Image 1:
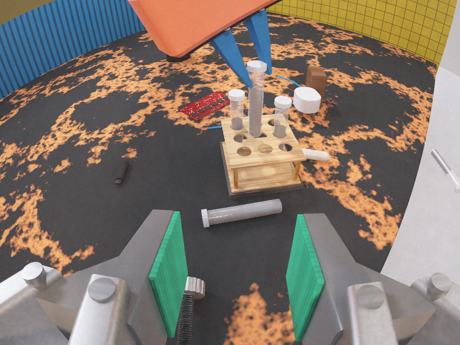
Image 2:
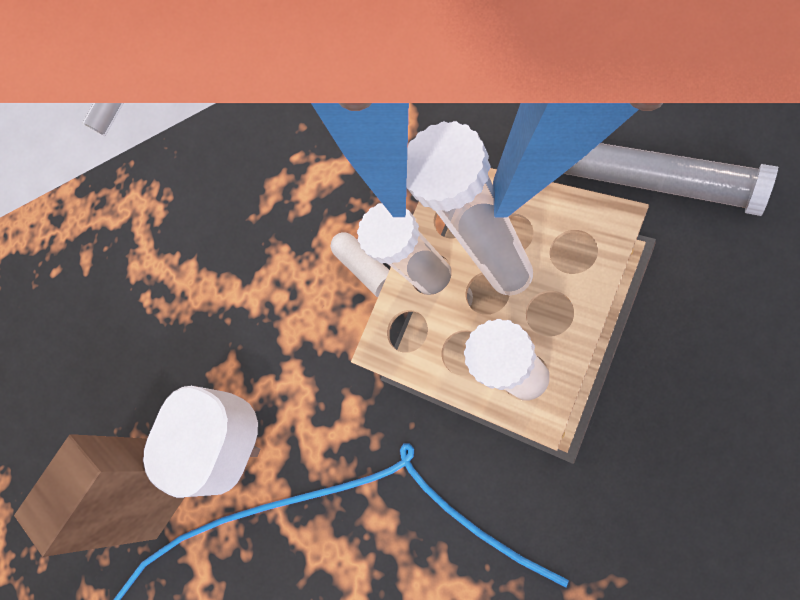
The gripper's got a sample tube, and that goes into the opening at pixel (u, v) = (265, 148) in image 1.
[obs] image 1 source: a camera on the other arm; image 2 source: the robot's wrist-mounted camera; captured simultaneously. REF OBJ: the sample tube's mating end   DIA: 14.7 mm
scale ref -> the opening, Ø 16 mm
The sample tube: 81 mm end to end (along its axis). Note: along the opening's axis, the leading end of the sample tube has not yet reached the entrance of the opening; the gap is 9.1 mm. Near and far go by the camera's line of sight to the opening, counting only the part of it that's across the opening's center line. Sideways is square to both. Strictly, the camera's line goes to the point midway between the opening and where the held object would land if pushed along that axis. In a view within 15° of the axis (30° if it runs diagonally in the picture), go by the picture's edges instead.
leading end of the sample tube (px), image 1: [254, 133]
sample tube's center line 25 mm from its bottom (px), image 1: [255, 114]
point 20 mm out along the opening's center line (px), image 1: [266, 134]
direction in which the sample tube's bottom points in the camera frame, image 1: [0.03, 0.69, 0.72]
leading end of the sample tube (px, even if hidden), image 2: [511, 275]
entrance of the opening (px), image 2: [510, 234]
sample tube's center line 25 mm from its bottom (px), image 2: [496, 250]
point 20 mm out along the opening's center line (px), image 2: [499, 212]
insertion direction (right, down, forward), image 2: [0.35, 0.26, 0.90]
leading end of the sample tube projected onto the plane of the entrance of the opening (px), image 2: [516, 282]
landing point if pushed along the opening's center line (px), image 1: [254, 140]
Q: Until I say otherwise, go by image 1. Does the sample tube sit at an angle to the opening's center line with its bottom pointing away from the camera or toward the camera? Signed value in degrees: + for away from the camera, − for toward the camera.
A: 0
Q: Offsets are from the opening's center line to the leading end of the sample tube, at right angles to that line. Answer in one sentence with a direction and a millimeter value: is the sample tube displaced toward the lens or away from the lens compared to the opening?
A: It is displaced 13.5 mm away from the lens.
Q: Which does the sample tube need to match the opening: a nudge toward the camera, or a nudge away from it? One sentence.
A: It needs a nudge toward the camera.
